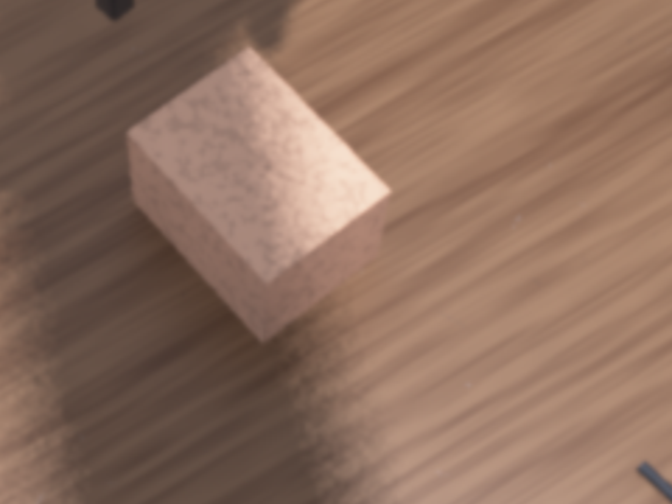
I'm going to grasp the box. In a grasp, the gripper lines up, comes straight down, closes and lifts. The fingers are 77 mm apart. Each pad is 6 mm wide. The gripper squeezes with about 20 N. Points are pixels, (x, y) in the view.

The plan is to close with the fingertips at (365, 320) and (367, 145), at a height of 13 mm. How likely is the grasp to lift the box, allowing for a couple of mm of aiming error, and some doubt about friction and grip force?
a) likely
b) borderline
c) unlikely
c
